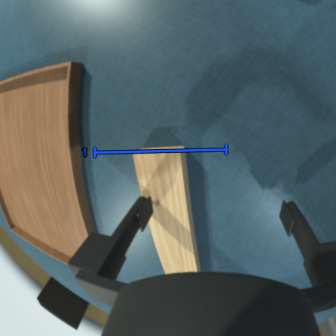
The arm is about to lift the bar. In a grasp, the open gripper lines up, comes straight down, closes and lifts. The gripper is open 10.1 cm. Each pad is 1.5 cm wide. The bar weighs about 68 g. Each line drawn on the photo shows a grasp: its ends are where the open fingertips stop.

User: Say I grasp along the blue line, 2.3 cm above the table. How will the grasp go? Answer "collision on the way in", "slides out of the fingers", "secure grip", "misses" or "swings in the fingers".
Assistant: misses
